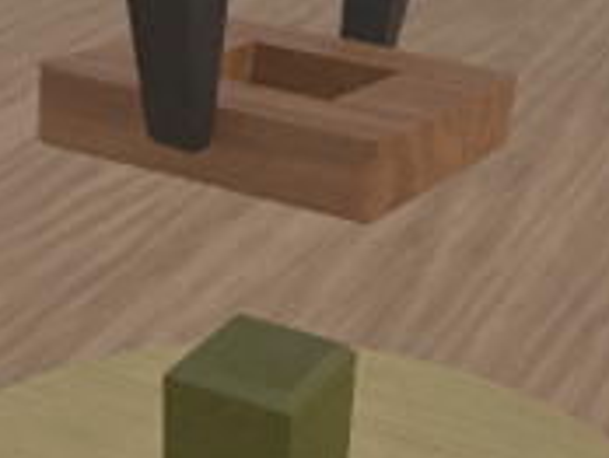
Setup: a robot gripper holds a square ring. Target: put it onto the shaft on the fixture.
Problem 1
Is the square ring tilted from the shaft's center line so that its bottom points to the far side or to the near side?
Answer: near side
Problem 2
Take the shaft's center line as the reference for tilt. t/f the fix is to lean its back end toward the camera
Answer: true
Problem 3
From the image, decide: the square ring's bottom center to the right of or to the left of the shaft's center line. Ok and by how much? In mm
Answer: 1.2 mm right
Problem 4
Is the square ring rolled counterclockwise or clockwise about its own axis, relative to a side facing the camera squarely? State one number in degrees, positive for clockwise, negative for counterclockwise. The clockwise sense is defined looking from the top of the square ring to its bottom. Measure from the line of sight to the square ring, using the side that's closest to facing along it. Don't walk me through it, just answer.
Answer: 26
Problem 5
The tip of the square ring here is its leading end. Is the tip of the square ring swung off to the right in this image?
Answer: No.
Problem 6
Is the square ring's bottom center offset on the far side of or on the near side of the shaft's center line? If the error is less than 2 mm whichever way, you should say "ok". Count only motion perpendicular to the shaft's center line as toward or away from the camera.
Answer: far side
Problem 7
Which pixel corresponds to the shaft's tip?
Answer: (261, 351)
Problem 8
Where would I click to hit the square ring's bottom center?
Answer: (281, 142)
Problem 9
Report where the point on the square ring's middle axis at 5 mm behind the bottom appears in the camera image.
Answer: (286, 96)
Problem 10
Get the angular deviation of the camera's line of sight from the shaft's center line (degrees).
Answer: 60
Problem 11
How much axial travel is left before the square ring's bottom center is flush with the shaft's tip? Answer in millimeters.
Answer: 21.8 mm
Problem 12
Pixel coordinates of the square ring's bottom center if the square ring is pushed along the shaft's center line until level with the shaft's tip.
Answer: (273, 321)
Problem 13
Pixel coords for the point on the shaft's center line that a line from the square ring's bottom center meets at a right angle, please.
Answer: (269, 168)
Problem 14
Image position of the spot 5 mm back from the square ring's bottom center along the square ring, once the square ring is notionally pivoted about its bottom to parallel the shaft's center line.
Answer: (283, 97)
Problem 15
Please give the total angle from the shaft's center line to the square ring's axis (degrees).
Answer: 7
